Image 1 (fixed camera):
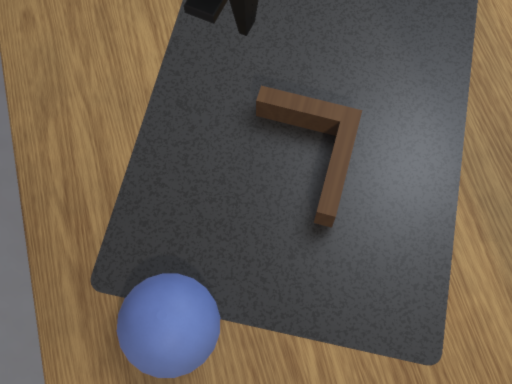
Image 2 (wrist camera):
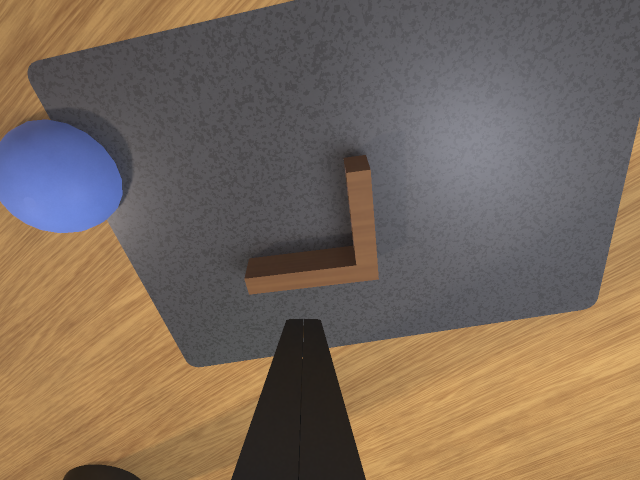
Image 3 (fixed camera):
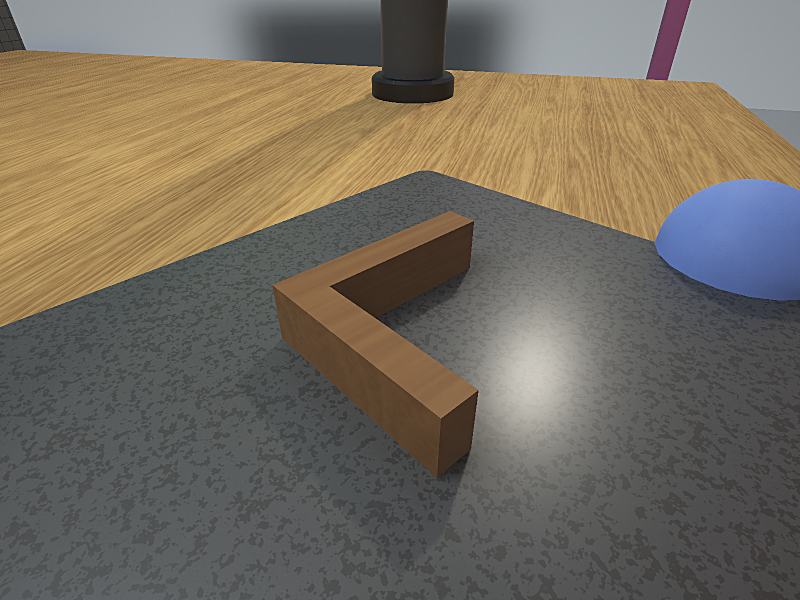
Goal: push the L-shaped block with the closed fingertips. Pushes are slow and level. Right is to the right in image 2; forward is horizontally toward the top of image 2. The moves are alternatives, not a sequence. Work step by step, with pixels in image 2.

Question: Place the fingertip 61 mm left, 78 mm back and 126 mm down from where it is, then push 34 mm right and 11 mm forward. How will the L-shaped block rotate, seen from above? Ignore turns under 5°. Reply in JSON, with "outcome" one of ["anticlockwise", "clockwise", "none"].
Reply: Center of mass: (331, 245)
Path: (223, 277) to (269, 265)
The line of the push goes through the center of mass.
That leaves almost no lever to turn it.
Answer: {"outcome": "none"}

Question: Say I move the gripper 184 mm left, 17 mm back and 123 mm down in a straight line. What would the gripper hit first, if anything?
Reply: Path of the gripper's tip: (303, 323) to (7, 202)
Height above the table: 142 mm to 19 mm
After 192 mm, a finger hits the dome at (33, 209).
Answer: The dome

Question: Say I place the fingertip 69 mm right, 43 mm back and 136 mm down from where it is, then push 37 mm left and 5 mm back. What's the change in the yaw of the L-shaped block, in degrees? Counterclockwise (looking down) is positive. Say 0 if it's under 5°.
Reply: Center of mass: (331, 245)
Path: (410, 226) to (356, 232)
Looking along the push, its line passes 4 mm right of the center of mass.
That leaves almost no lever to turn it.
Answer: 0

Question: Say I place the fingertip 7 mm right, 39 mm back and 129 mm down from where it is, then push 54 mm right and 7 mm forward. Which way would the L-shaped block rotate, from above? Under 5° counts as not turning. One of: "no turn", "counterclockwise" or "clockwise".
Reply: Center of mass: (331, 245)
Path: (319, 226) to (402, 216)
Looking along the push, its line passes 16 mm left of the center of mass.
Pushing on the left turns it clockwise.
Answer: clockwise

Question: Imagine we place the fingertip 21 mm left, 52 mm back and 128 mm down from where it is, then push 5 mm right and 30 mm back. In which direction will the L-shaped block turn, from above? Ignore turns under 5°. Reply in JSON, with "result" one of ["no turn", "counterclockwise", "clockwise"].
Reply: Center of mass: (331, 245)
Path: (277, 244) to (287, 279)
Looking along the push, its line passes 36 mm right of the center of mass.
Pushing on the right turns it counterclockwise.
Answer: {"result": "counterclockwise"}
